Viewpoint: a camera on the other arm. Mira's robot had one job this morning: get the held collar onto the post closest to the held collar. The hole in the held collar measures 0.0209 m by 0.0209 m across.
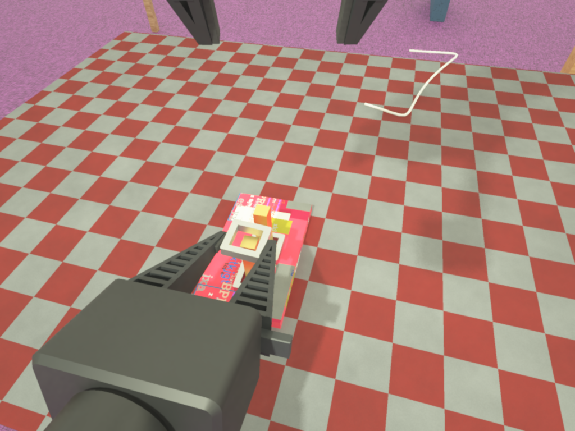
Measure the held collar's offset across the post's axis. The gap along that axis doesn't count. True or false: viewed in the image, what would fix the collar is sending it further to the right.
True

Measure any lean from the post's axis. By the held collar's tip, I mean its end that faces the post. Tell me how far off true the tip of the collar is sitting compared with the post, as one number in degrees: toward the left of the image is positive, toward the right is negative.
5.9°

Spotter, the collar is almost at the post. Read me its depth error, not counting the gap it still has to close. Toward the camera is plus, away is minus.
+4.0 mm

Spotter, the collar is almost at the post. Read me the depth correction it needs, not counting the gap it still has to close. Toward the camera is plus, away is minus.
-4.0 mm
